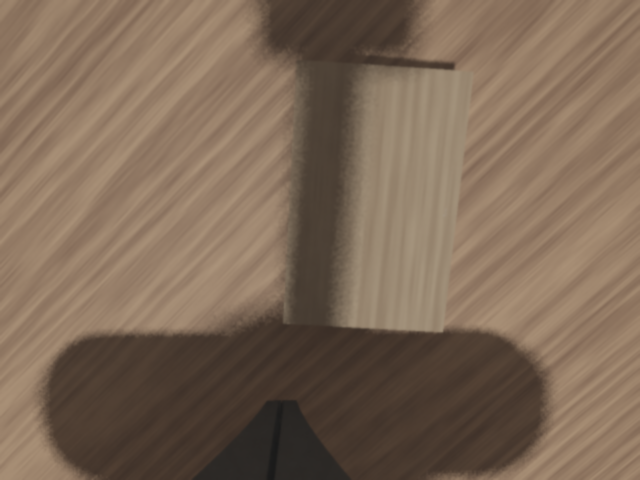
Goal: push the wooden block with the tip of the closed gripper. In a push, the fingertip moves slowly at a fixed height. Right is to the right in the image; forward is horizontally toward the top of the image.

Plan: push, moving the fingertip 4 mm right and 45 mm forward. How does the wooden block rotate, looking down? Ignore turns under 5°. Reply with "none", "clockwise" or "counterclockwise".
clockwise
